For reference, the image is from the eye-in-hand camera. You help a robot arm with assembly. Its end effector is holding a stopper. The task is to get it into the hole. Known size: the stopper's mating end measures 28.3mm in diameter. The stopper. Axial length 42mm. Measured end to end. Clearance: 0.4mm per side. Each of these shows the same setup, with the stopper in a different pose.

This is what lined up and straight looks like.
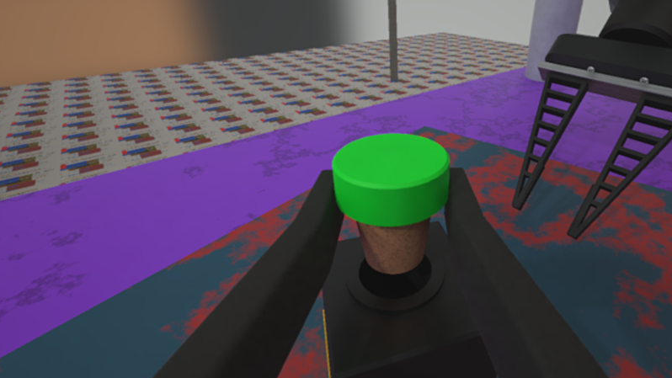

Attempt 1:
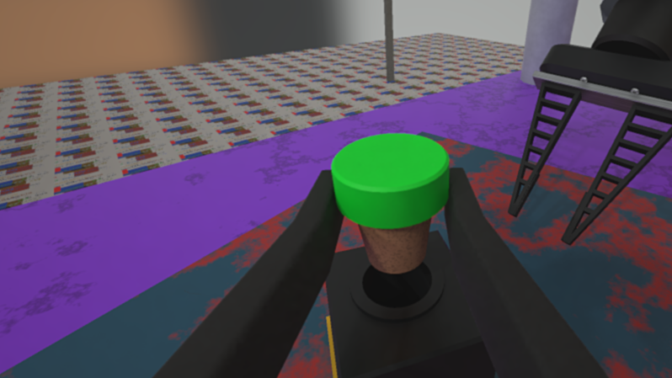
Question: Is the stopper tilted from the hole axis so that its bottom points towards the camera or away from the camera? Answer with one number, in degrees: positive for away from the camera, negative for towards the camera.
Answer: +1

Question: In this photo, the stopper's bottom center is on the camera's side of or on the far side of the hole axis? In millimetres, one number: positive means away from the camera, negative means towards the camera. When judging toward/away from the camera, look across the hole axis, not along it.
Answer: -2.9
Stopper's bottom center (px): (397,251)

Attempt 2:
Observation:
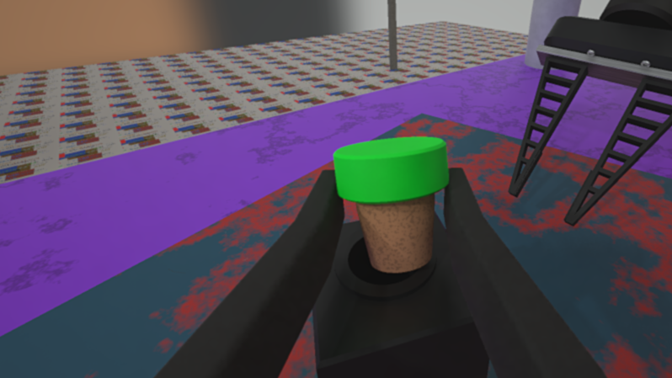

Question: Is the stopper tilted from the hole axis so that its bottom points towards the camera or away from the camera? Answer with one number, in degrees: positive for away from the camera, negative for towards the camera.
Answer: -19

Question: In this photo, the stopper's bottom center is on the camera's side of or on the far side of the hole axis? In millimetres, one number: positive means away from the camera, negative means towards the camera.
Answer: -5.7
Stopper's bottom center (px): (401,257)

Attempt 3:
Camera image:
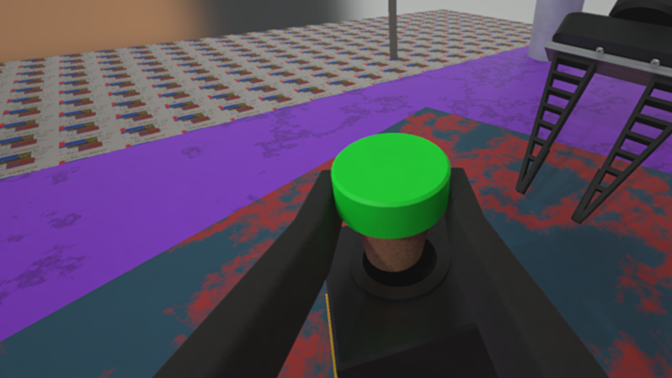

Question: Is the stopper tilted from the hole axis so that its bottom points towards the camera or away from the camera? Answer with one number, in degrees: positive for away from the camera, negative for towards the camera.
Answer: +6

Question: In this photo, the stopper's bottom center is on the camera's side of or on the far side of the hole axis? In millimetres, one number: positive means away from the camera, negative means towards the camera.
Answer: +3.7
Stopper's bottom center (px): (394,247)

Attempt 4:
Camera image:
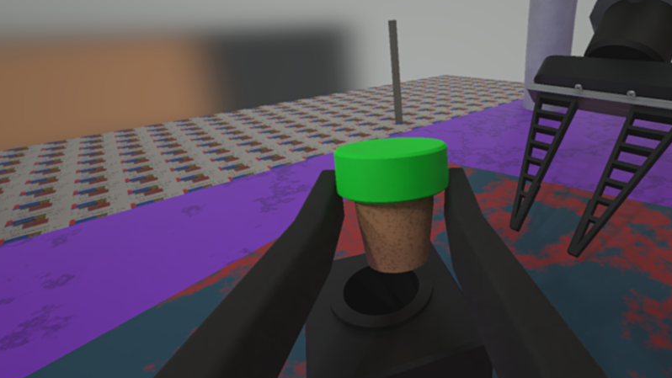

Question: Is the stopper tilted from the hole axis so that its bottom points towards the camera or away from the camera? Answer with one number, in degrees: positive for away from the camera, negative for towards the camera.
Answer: -10

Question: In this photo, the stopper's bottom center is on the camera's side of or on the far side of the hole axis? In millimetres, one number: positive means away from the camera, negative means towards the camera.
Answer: -1.8
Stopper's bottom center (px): (398,257)

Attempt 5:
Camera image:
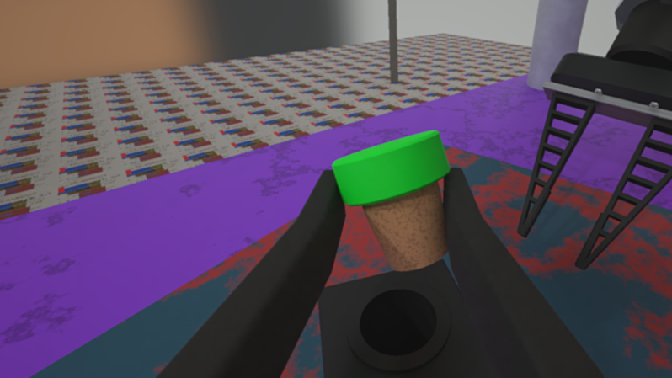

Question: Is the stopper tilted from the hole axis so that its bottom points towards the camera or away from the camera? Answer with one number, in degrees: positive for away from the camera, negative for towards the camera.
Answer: -21

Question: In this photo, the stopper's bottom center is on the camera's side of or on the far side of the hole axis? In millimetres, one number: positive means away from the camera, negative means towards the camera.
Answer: +6.2
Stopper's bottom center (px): (419,255)
